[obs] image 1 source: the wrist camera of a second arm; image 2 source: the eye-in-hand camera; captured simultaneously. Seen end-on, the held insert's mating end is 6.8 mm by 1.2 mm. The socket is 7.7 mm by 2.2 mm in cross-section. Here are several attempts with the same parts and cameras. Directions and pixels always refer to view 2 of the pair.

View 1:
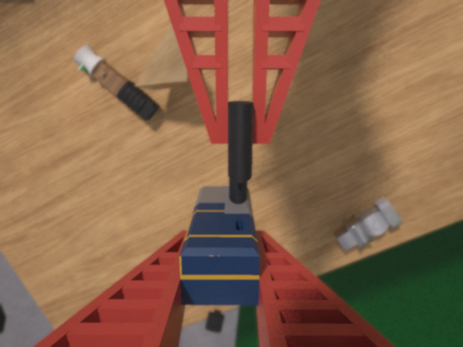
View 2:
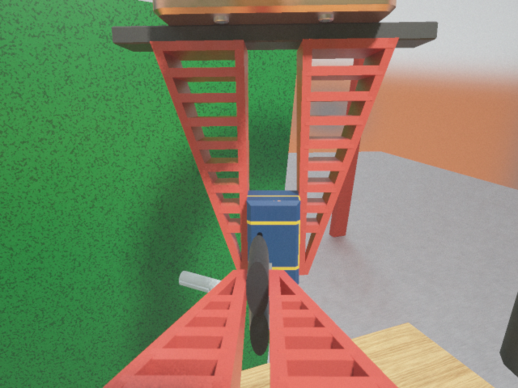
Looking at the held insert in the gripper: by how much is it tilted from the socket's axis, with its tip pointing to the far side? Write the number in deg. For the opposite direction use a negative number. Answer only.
0.0
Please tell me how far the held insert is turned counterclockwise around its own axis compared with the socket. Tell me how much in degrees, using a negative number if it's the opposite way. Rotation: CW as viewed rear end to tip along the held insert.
0.0
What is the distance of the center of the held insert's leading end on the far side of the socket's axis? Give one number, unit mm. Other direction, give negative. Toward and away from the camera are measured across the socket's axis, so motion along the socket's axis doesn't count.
0.0
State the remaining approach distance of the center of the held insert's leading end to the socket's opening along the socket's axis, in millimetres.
10.4 mm

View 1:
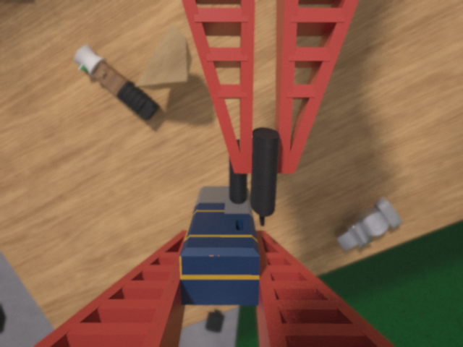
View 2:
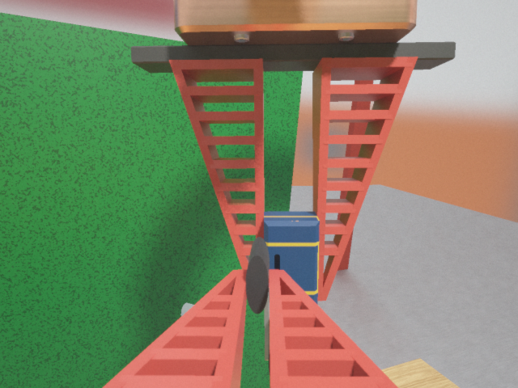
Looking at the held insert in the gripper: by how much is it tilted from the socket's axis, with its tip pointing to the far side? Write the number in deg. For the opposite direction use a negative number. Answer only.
2.0
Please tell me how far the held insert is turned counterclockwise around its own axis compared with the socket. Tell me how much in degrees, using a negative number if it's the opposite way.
0.0
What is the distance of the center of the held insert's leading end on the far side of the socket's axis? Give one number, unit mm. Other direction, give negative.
-3.7
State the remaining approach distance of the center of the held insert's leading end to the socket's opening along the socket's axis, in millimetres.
2.8 mm
